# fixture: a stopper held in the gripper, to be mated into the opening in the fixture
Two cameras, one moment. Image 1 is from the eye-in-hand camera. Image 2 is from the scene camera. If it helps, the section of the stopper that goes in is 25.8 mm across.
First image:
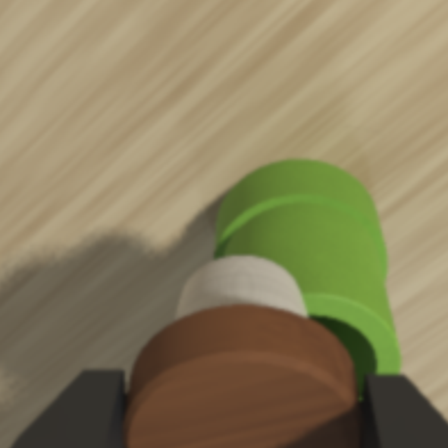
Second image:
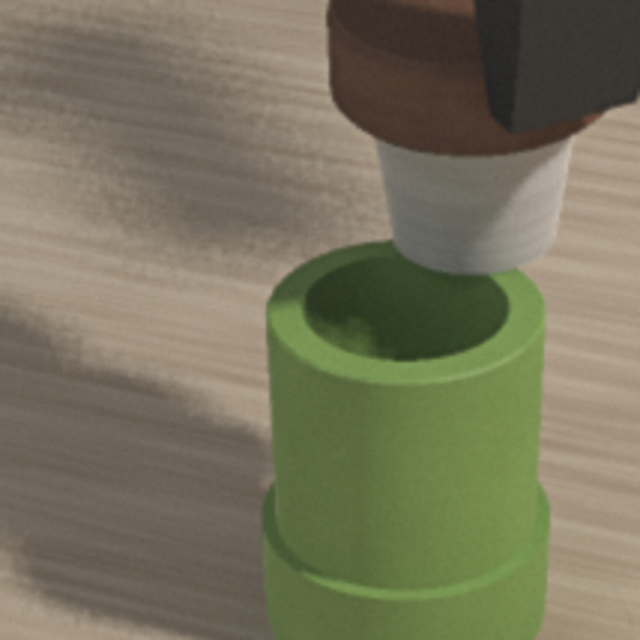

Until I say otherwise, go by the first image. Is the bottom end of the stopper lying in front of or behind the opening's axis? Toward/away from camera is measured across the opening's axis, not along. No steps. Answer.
In front
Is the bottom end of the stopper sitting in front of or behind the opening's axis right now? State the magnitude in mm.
In front, 17 mm
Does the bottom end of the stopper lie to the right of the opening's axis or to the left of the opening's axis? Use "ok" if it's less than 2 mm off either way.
Left
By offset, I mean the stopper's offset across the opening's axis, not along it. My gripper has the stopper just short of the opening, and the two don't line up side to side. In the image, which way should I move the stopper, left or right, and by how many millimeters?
Right, 12 mm
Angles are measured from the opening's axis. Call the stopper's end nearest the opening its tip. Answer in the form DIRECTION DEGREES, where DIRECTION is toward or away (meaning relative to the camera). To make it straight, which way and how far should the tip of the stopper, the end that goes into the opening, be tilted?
away 2
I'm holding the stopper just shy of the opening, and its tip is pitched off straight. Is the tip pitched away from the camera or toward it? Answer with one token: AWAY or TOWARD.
TOWARD
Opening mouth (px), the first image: (308, 368)
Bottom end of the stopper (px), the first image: (241, 303)
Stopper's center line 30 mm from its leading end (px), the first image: (243, 437)
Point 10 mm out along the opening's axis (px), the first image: (311, 407)
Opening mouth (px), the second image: (405, 306)
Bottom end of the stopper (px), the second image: (473, 230)
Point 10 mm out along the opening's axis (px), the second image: (405, 233)
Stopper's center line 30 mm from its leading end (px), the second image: (474, 12)
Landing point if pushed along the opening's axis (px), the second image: (473, 234)
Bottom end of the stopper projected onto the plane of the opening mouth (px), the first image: (241, 301)
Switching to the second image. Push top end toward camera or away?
away
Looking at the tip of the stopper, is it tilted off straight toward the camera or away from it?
Away
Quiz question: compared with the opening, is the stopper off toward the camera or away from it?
Away from it
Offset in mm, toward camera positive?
-19 mm
